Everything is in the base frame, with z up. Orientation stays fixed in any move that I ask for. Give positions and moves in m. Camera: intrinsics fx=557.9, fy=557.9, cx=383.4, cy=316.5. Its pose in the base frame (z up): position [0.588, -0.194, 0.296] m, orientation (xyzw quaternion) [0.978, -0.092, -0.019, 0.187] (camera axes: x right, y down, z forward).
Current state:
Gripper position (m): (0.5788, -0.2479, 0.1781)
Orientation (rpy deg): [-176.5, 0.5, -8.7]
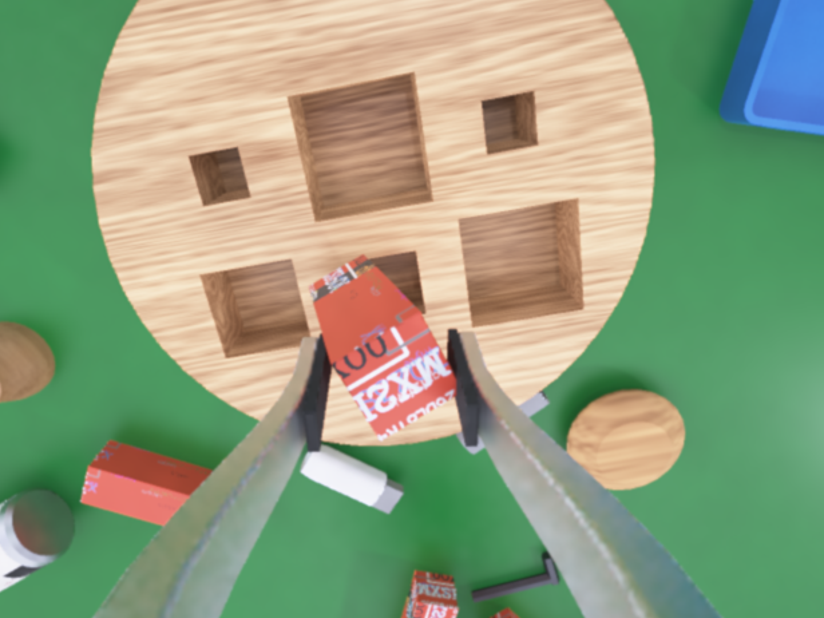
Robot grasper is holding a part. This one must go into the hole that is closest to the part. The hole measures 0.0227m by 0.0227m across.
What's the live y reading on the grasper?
-0.2479 m
